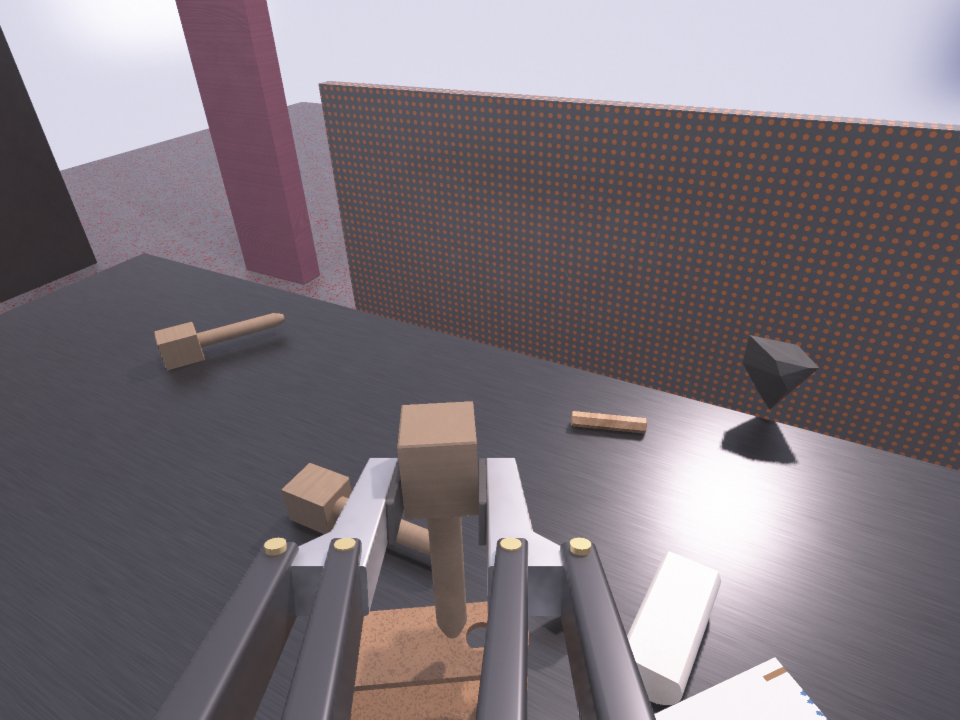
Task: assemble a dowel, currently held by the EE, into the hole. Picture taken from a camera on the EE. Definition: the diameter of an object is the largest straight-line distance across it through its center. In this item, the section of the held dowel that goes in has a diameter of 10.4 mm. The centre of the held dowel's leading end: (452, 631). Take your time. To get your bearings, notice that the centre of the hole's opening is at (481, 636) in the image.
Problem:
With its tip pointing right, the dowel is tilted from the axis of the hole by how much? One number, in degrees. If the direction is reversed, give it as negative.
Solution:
-0.8
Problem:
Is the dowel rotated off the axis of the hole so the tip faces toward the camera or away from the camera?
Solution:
Toward
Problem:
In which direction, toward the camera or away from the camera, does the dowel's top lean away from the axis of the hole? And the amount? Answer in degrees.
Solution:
Away, 5.2°
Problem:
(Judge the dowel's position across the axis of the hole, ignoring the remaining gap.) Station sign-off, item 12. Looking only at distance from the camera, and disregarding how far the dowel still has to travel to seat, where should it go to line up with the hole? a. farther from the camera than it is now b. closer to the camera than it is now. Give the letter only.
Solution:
a
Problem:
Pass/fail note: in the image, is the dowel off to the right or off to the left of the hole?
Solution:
Off to the left
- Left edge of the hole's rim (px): (465, 637)
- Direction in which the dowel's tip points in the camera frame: [0.03, 0.88, 0.47]
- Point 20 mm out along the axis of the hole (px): (479, 601)
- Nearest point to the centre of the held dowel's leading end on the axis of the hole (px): (480, 622)
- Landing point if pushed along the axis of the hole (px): (453, 645)
